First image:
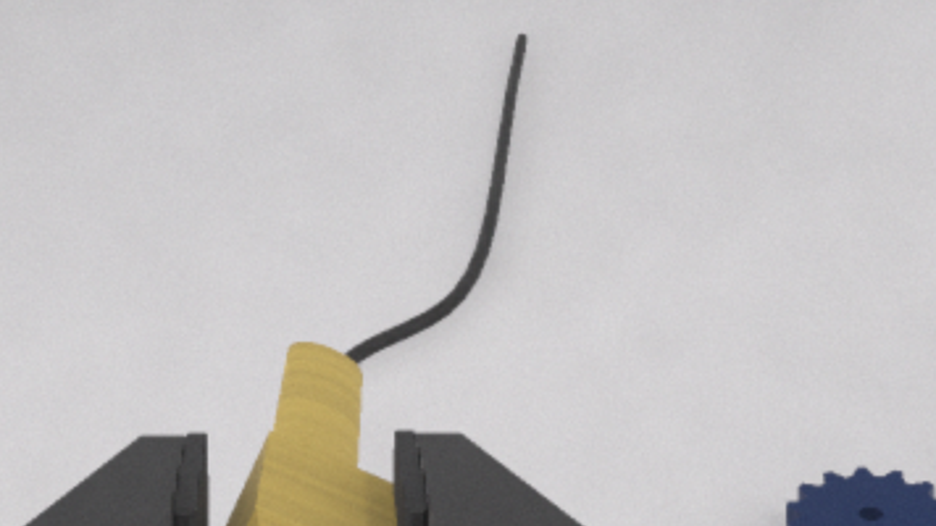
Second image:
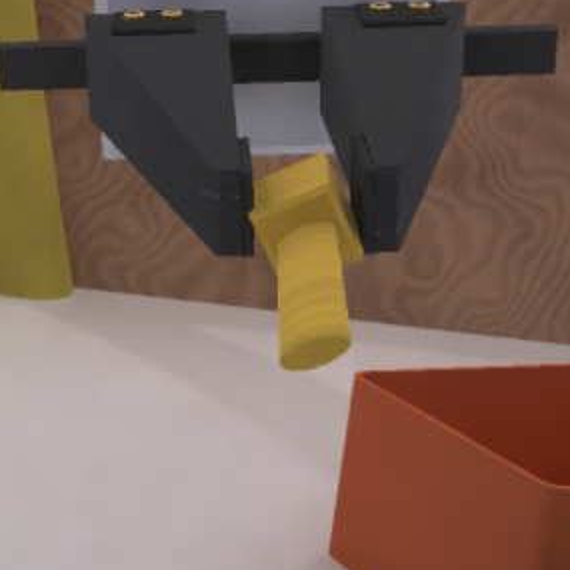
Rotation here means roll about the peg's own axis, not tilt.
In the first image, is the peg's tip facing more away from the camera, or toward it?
away
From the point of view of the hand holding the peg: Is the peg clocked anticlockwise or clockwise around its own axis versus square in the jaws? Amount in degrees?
24° clockwise
